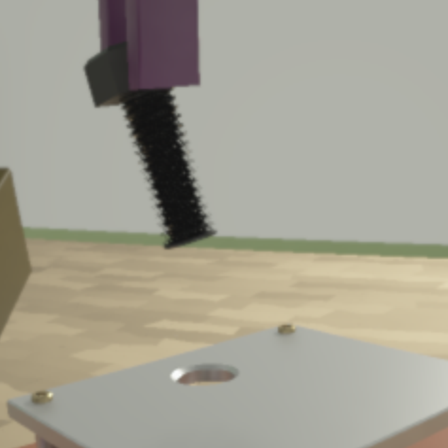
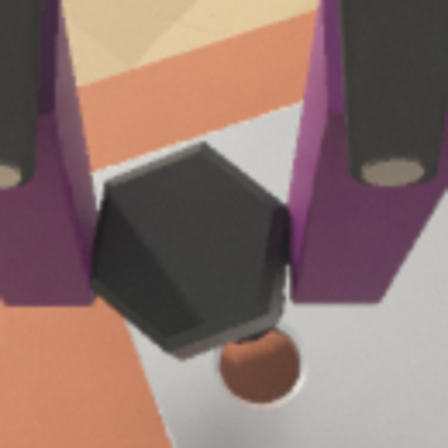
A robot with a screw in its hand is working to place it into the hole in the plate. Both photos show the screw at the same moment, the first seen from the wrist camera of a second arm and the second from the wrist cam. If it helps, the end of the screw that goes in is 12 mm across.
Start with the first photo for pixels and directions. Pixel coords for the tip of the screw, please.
(191, 241)

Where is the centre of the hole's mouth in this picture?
(205, 374)

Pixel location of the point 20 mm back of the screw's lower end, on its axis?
(161, 147)

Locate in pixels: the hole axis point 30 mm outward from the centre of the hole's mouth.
(194, 231)

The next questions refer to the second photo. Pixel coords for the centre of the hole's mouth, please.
(260, 361)

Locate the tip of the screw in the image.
(241, 299)

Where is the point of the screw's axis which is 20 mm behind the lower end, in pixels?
(217, 276)

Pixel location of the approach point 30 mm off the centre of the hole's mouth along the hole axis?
(271, 292)

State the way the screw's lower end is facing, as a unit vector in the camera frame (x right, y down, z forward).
[0.16, 0.20, 0.97]

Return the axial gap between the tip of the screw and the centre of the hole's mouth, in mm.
27.3 mm

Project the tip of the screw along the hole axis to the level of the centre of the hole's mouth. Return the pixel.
(235, 361)

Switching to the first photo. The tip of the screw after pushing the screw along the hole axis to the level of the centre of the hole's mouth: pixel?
(200, 369)

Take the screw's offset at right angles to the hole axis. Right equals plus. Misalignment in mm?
-0.9 mm

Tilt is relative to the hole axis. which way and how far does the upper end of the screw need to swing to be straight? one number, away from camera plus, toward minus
-7°

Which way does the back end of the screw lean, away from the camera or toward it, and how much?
Away from the camera, 7 degrees.

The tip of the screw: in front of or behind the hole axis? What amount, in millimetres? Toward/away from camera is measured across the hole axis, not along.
behind, 3.6 mm

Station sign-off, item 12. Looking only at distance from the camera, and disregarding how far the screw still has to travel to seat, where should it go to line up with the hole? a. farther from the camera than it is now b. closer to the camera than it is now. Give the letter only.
b

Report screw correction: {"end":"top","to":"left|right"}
{"end":"top","to":"right"}

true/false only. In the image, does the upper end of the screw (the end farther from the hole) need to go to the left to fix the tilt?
false
